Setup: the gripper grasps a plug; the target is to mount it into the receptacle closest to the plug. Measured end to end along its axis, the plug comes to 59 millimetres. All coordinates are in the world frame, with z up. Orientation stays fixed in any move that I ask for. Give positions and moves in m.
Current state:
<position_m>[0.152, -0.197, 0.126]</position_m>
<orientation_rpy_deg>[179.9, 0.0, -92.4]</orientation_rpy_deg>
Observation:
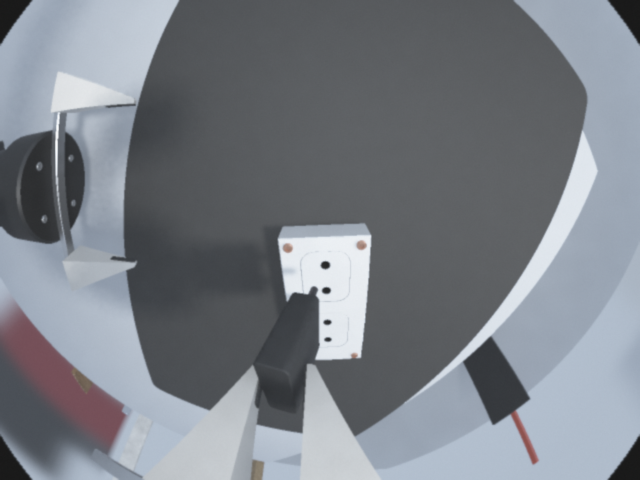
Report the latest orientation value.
[179.9, 0.0, -92.4]

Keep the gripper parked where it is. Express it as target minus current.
[0.000, 0.000, 0.000]
